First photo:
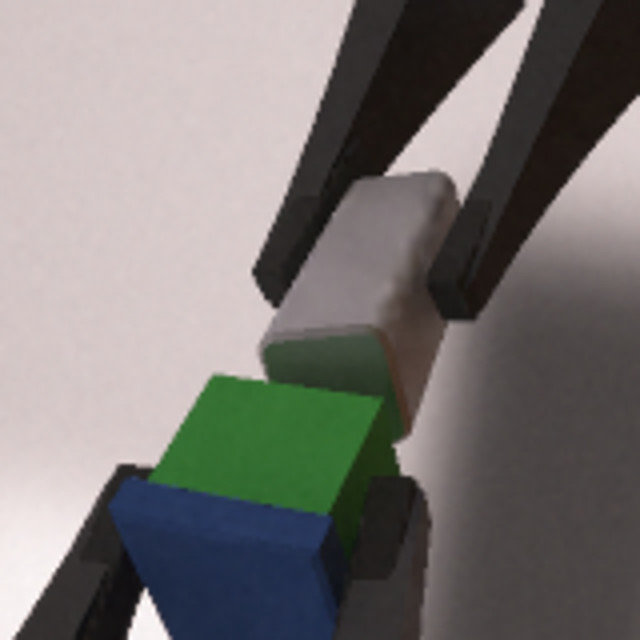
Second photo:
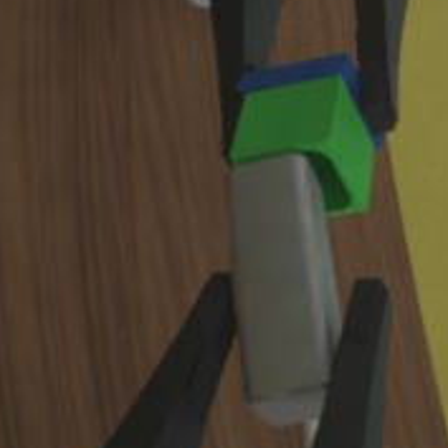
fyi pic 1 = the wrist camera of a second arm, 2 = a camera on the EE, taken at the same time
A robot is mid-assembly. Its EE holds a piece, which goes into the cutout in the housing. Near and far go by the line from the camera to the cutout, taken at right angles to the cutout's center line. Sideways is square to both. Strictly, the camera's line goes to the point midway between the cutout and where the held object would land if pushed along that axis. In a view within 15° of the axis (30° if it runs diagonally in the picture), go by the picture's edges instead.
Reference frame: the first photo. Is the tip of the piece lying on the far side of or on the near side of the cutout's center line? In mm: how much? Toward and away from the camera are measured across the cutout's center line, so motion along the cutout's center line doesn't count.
6.6 mm to the near side

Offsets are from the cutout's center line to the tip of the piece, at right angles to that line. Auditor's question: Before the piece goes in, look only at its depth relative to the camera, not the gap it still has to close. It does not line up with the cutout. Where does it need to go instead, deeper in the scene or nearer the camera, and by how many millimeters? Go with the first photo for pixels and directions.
Deeper in the scene, 6.6 mm

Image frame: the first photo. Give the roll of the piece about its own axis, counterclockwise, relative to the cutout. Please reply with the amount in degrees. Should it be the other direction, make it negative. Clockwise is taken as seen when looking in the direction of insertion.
-7

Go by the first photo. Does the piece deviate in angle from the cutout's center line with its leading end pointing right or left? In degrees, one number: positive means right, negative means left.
2

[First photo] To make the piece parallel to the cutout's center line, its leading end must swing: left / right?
left

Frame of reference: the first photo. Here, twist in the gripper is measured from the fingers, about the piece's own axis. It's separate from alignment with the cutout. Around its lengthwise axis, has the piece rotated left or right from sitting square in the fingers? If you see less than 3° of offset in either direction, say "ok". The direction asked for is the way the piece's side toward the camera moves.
ok

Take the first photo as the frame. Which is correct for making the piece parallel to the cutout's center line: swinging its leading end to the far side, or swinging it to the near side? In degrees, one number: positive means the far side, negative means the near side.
15

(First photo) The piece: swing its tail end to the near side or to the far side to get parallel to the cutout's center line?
near side

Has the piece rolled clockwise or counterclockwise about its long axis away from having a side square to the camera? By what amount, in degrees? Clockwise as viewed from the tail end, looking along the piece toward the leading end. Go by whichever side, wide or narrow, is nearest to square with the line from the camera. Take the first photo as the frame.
35° clockwise
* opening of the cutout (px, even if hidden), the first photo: (316, 450)
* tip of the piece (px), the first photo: (333, 392)
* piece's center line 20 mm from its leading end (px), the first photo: (370, 309)
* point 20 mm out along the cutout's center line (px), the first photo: (374, 338)
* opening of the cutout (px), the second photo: (299, 185)
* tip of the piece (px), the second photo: (274, 180)
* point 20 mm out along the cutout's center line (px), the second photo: (285, 268)
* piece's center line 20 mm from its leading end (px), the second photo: (284, 273)
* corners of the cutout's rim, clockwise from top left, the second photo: (239, 162), (324, 147), (357, 207), (276, 220)
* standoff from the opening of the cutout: 3.6 mm
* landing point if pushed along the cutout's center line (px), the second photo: (276, 166)
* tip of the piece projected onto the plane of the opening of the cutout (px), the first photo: (322, 414)

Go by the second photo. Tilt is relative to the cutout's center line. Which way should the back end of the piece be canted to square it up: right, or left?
It should be canted left.
